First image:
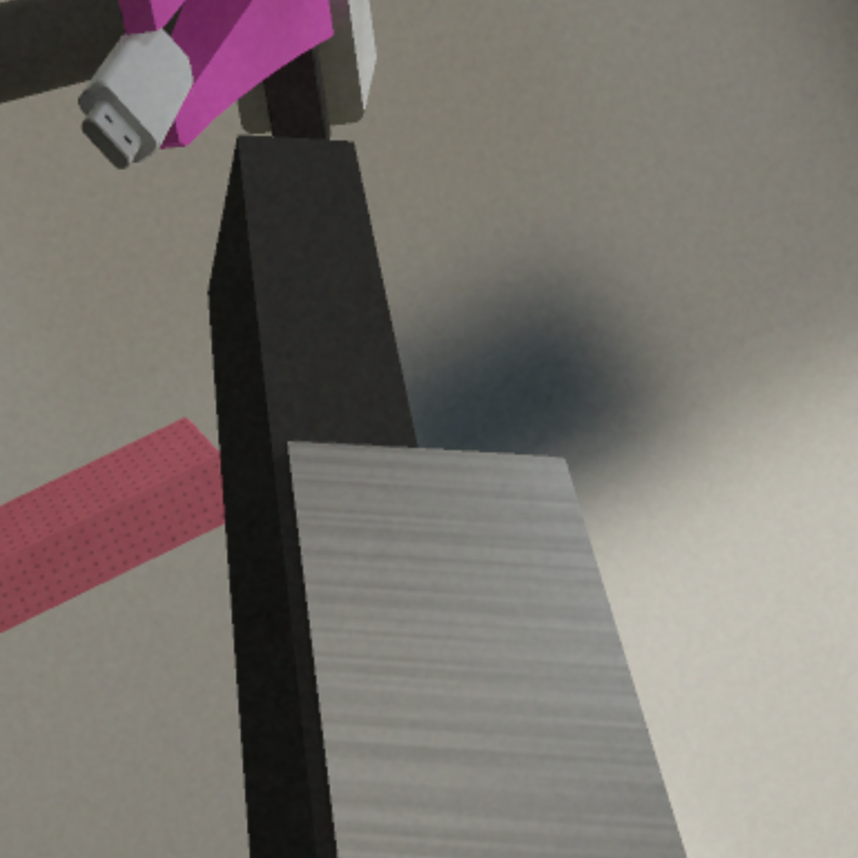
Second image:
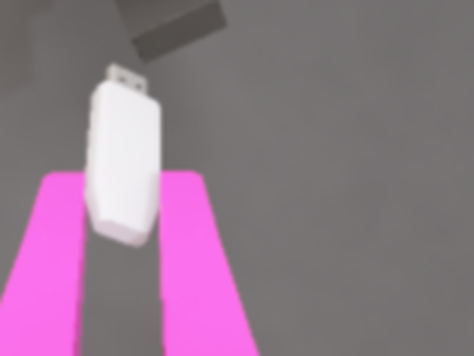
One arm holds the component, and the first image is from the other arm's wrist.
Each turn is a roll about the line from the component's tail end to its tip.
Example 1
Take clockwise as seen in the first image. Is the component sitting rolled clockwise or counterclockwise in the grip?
Counterclockwise
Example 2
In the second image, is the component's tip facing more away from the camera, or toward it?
Away
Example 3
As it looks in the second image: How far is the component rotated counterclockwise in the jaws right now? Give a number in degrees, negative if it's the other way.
-31
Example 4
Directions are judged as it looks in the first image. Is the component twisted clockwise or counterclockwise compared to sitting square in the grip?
Counterclockwise
